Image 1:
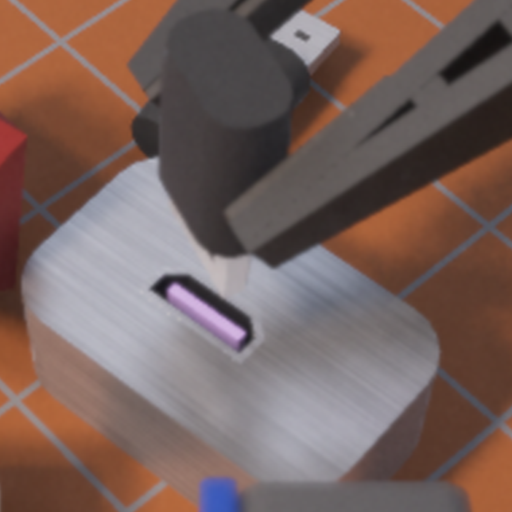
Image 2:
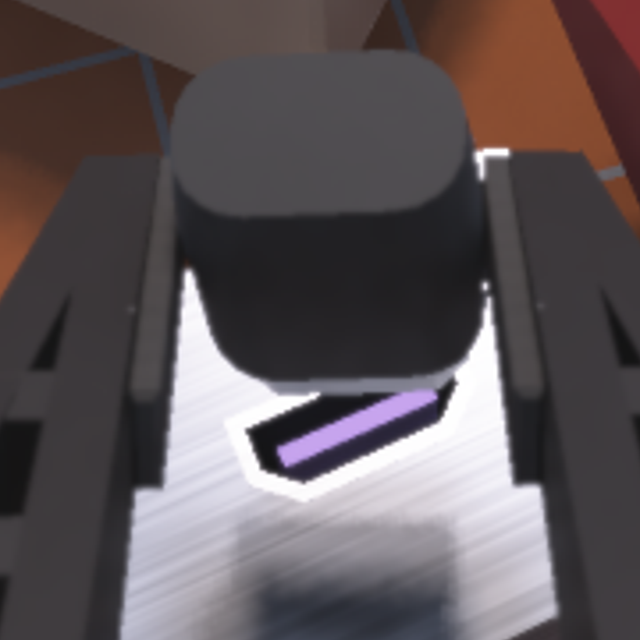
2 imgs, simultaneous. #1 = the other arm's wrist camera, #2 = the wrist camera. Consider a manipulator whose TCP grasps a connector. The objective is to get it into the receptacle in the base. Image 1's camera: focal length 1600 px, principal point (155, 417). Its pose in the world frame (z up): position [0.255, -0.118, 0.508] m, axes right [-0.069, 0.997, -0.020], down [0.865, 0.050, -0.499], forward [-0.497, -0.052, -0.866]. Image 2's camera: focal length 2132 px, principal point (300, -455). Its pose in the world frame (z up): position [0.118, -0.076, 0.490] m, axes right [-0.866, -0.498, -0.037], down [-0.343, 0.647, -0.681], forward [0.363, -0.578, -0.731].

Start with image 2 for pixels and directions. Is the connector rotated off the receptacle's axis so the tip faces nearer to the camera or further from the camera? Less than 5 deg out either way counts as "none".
none
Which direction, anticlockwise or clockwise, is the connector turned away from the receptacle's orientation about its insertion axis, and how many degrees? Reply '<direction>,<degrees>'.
clockwise,23
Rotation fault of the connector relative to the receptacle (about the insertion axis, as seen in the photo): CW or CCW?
CW
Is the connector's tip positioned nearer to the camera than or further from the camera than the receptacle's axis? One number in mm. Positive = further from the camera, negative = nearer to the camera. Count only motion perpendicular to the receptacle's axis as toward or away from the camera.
-0.8
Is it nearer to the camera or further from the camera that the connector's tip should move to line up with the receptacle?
further
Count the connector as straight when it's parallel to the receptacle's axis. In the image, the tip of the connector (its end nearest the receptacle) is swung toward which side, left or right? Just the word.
right
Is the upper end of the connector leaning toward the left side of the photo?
Yes
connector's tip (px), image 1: (213, 245)
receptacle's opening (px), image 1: (206, 308)
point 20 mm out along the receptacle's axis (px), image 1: (207, 207)
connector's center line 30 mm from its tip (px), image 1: (228, 74)
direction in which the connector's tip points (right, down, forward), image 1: [-0.02, 0.47, 0.88]
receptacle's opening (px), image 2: (357, 419)
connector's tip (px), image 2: (356, 358)
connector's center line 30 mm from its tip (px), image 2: (318, 139)
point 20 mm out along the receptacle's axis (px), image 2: (352, 292)
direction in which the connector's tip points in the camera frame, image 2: [0.09, 0.66, 0.74]
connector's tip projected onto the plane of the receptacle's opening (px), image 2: (360, 431)
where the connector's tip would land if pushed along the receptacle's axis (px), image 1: (211, 304)
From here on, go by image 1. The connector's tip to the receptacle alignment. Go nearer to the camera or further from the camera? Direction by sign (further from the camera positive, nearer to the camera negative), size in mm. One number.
-0.5
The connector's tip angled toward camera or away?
away
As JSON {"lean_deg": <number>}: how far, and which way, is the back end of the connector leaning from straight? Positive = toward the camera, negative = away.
{"lean_deg": 2}
